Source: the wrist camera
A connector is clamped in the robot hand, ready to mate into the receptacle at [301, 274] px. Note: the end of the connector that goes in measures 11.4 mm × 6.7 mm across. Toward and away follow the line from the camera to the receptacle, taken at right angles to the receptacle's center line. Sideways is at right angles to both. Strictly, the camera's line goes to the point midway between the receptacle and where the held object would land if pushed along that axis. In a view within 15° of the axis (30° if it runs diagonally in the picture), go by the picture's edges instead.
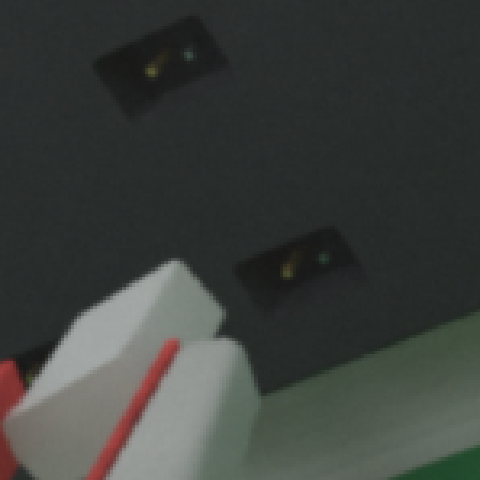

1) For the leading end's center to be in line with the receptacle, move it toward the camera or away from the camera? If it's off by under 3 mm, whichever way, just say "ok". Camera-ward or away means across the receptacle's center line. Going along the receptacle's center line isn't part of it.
ok
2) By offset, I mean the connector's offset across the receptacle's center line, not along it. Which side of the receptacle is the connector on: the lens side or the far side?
the lens side
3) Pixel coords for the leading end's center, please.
[152, 316]
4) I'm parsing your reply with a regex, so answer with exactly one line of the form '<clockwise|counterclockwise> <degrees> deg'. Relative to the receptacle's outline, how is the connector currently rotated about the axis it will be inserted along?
counterclockwise 7 deg
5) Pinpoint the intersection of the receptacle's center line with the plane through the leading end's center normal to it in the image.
[240, 386]
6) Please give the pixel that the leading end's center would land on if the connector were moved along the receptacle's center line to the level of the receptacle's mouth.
[222, 209]
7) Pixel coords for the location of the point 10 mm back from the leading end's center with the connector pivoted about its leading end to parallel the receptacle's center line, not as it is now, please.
[106, 384]
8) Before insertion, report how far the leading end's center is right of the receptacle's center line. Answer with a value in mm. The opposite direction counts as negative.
-9.5
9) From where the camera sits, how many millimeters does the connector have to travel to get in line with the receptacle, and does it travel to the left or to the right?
9.5 mm, to the right
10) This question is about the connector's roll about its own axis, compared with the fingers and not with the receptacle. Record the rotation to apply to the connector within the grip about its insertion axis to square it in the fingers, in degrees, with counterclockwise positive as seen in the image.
-23°
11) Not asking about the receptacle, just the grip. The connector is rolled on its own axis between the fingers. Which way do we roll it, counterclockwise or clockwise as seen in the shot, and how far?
Clockwise, 23°
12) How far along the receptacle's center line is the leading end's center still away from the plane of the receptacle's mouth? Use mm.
18.4 mm
